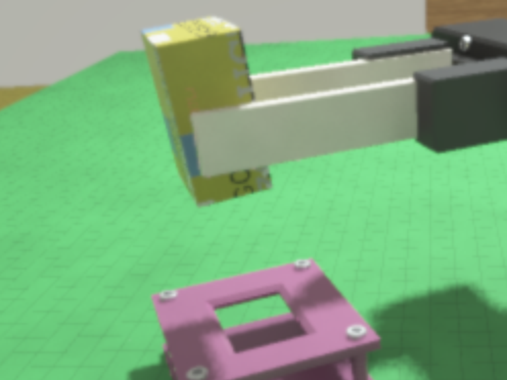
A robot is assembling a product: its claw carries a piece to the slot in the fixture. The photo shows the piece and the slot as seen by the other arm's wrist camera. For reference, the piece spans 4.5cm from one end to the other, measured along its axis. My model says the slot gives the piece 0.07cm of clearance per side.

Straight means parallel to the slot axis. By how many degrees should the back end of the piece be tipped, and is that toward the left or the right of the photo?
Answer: 4°, toward the right.

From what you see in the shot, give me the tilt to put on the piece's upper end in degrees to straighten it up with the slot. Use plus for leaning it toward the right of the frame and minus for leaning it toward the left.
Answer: 4°

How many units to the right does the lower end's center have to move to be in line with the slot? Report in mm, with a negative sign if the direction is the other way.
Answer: +4.2

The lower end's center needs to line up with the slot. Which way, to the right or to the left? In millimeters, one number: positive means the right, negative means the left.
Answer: +4.2
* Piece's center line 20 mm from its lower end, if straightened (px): (213, 116)
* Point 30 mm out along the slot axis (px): (245, 231)
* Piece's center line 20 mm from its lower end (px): (208, 117)
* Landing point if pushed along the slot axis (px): (244, 310)
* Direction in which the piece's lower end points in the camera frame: [0.13, 0.87, 0.48]
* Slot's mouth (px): (258, 315)

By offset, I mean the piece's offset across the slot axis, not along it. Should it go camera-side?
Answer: Yes.

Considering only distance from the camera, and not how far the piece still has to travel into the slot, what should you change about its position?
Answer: Move it closer to the camera

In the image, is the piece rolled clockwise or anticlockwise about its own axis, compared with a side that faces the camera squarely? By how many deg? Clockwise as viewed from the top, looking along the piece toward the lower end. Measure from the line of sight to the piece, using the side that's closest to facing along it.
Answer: 8 degrees anticlockwise
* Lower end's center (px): (223, 181)
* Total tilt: 4 degrees
